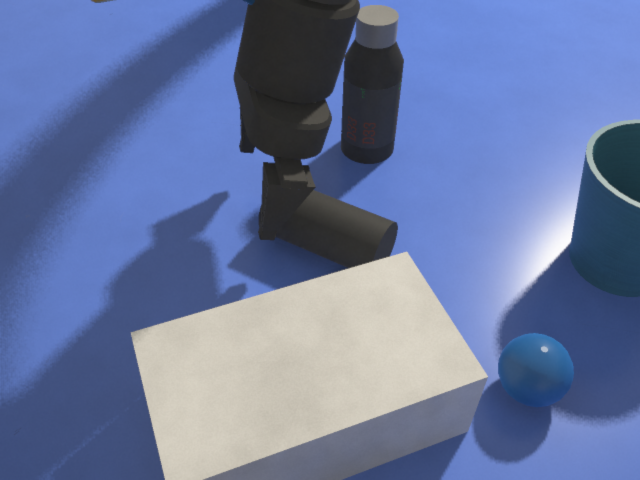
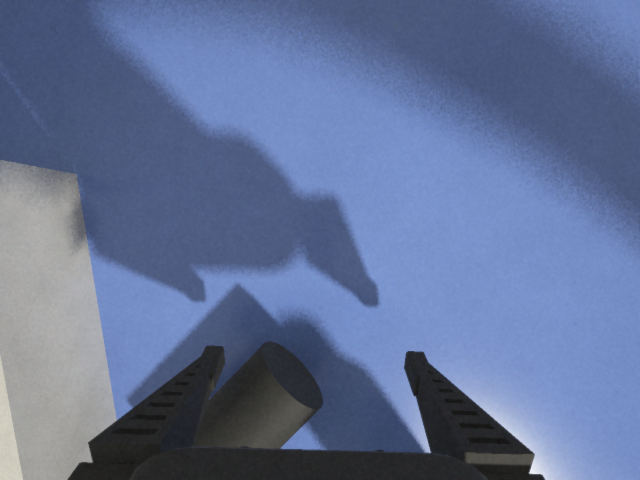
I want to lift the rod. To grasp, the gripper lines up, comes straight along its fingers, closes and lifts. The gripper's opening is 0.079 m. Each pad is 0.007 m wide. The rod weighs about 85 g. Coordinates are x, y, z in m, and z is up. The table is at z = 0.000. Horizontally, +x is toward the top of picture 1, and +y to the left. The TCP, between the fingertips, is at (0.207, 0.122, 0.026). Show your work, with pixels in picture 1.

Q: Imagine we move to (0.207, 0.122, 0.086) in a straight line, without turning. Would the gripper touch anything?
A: Path of the gripper's tip: (255, 190) to (249, 116)
Height above the table: 0.026 m to 0.086 m
Nothing is in the way.
Answer: No.
